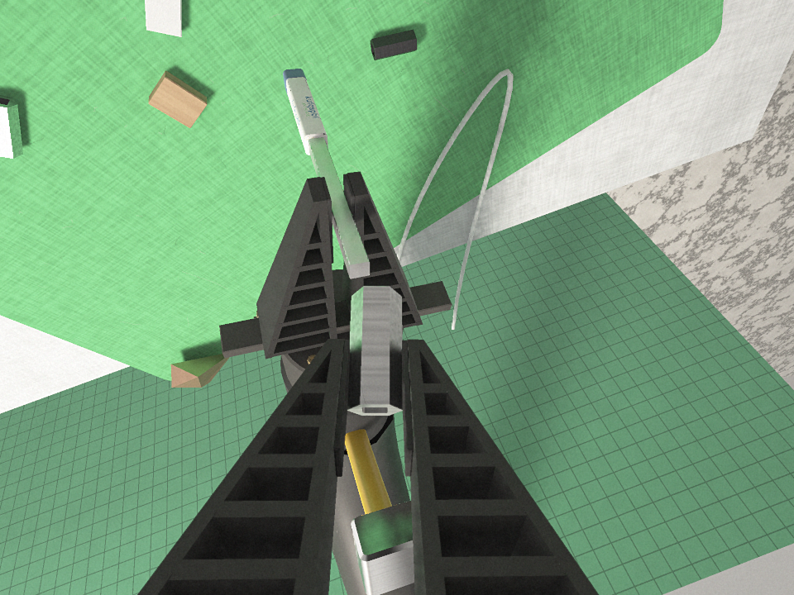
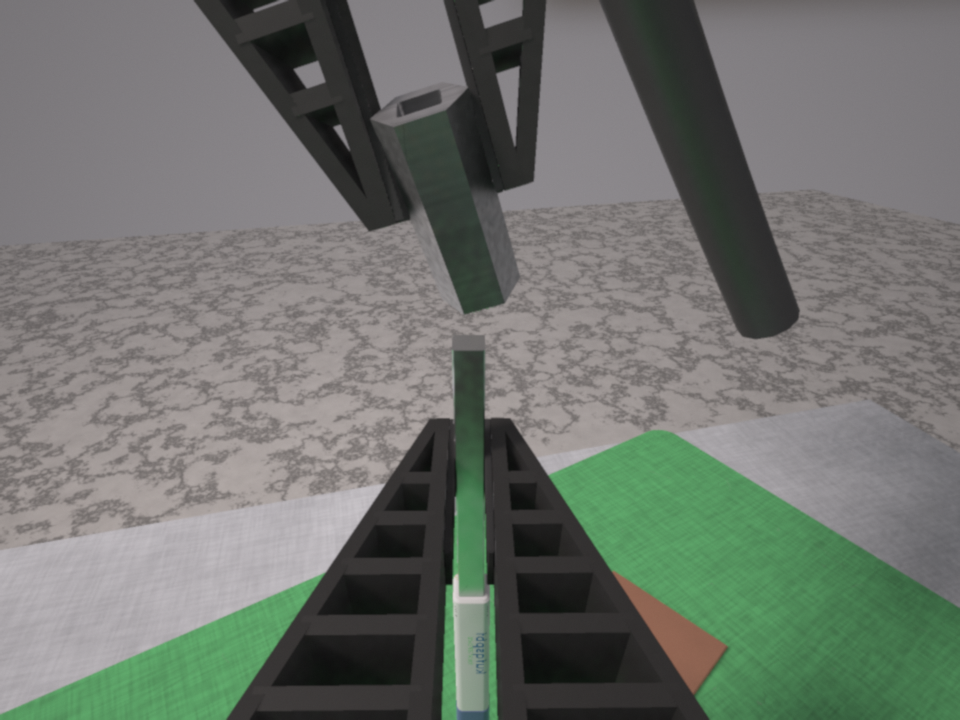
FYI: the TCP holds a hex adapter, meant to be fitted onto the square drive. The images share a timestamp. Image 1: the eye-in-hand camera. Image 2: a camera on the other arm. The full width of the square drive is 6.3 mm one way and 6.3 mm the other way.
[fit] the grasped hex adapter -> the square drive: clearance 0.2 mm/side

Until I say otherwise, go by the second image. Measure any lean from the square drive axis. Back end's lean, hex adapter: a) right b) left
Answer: b

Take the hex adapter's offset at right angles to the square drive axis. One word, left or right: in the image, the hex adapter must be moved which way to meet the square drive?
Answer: left

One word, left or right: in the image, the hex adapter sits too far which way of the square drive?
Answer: right

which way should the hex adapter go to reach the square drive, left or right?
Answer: left

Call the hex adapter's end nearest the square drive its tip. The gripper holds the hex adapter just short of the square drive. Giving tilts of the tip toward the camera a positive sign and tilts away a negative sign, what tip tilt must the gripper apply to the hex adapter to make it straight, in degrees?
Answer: +13°

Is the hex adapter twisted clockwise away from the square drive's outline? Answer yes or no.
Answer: No

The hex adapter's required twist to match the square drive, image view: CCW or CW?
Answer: CW
